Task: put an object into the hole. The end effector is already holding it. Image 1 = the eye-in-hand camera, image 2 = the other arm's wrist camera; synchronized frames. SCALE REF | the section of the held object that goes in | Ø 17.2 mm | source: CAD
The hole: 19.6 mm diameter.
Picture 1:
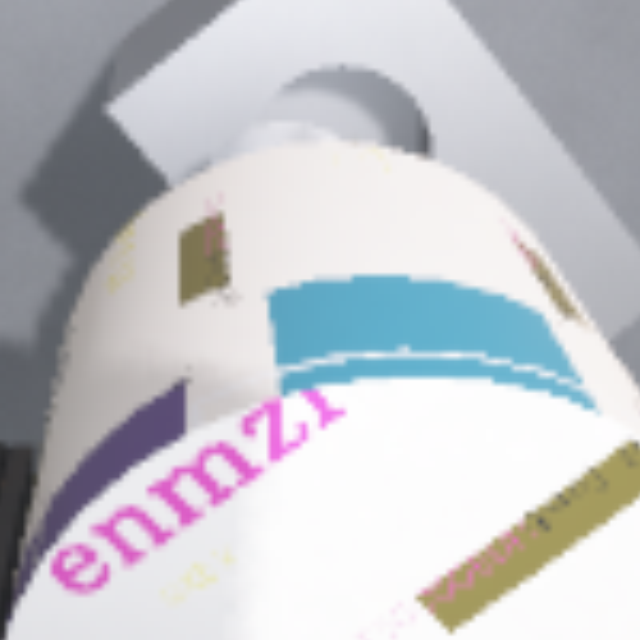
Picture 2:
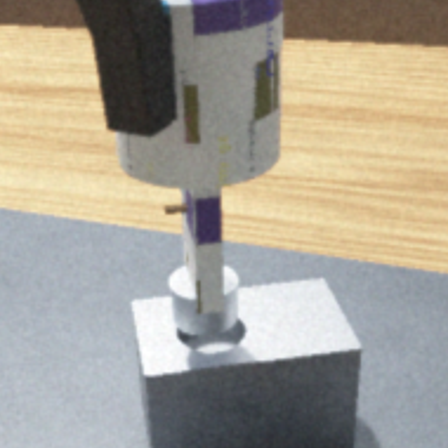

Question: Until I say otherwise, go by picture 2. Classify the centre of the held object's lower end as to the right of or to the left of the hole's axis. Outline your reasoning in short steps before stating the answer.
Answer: Tip at x=205, y=317, hole at x=211, y=330
Gap along the axis ≈ 9.0 mm
Pushed straight in, it lands at x=206, y=345
Its miss has a component of 5.4 px left
Scale that way ≈ 3.73 px/mm
Offset = 5.4 / 3.73 = 1.4 mm
Answer: left

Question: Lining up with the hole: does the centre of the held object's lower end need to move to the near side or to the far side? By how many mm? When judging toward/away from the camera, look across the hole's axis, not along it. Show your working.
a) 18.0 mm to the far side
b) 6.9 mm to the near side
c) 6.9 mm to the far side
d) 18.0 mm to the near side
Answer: Picture 2: tip at x=205, y=317, hole at x=211, y=330
Picture 1: tip at x=283, y=202, hole at x=340, y=155
Let g be the gap along the axis, d the offset away from picture 2's camera, and s the offset to the right in picture 2
s ≈ -1.4 mm
In picture 2 it looks 3.4 mm out along the axis: 0.82 g + 0.58 d = 3.4
In picture 1 it looks -7.0 mm across the axis (right is positive): 0.98 d + 0.2 s = -7.0
Solving: g = 9.0 mm, d = -6.9 mm
Answer: c

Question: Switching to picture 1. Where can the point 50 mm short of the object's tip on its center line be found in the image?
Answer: x=327, y=421

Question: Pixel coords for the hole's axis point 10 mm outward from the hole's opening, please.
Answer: x=350, y=183

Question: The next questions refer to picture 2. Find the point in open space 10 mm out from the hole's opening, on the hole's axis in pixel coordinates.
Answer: x=209, y=299

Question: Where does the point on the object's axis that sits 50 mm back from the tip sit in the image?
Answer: x=198, y=136

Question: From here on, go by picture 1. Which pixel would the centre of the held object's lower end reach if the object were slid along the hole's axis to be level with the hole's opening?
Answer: x=278, y=176

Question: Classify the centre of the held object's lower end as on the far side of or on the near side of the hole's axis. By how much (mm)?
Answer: far side, 0.5 mm

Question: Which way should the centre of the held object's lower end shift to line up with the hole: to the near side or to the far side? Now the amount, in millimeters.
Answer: near side, 0.5 mm
